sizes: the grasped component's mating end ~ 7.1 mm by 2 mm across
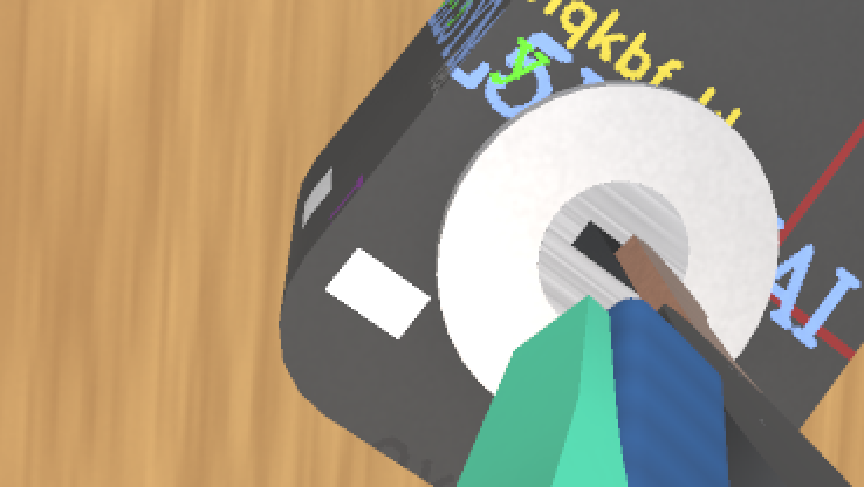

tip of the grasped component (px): (646, 261)
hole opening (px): (614, 257)
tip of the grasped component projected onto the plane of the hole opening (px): (629, 237)
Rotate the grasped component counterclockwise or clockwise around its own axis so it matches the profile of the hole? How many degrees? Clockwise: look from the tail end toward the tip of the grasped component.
7° counterclockwise
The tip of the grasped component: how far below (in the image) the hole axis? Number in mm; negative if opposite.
-1.6
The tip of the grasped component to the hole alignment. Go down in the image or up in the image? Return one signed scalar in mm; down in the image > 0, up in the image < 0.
1.6
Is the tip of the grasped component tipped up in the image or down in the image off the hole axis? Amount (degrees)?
1° down
